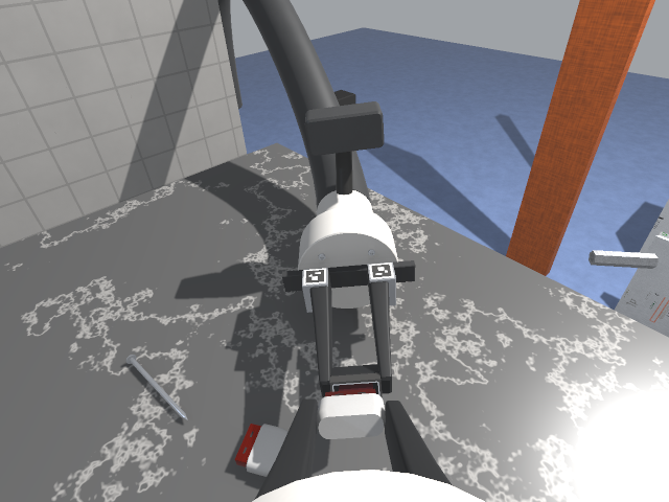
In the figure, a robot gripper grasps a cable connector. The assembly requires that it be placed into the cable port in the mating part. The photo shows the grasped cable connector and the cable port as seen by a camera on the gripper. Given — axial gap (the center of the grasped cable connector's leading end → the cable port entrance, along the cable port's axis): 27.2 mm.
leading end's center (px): (350, 397)
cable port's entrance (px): (356, 391)
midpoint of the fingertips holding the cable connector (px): (350, 416)
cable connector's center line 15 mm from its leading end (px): (350, 413)
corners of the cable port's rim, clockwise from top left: (333, 385), (377, 382), (379, 396), (334, 399)
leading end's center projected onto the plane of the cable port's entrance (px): (350, 375)
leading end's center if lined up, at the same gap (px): (356, 415)
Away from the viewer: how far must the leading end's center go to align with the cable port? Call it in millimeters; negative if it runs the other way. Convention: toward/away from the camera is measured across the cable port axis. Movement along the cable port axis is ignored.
8.3
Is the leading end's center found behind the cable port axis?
no
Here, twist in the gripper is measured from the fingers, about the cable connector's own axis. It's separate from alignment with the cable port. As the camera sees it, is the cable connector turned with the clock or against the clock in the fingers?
against
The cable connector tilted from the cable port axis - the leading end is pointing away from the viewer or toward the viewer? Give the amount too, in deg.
0°
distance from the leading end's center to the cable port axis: 8.6 mm
